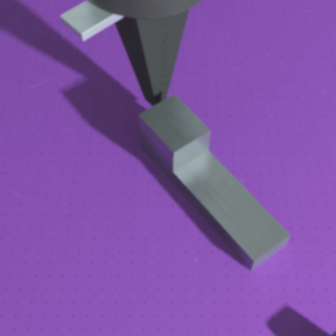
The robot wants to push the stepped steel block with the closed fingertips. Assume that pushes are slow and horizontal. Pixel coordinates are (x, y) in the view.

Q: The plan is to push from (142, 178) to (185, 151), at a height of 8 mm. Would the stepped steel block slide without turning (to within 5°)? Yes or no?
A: No

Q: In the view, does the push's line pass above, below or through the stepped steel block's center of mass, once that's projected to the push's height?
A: Above it

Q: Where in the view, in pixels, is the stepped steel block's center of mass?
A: (198, 170)
